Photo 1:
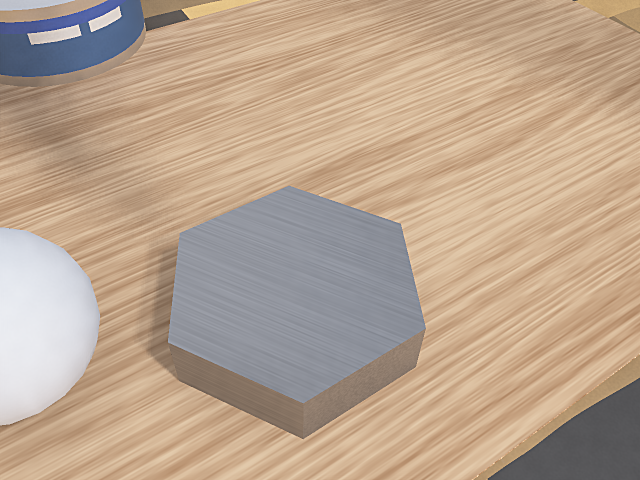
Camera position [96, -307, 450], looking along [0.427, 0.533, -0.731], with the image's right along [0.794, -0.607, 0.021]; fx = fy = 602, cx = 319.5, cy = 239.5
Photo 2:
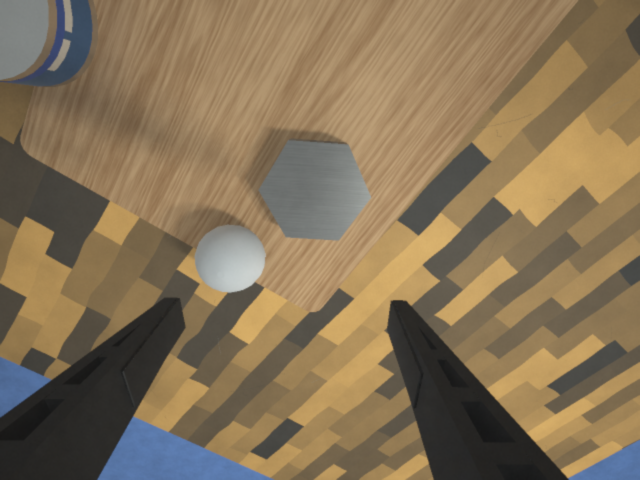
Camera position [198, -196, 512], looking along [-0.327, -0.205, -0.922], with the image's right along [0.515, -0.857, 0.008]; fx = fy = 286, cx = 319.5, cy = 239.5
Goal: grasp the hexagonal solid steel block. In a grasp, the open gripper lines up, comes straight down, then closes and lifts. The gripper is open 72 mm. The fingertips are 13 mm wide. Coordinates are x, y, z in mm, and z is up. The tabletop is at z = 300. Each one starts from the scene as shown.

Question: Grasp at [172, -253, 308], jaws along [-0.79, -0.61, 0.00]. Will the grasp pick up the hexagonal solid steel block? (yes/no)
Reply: no

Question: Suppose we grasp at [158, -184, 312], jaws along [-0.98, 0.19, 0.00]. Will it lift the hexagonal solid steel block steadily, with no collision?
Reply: No
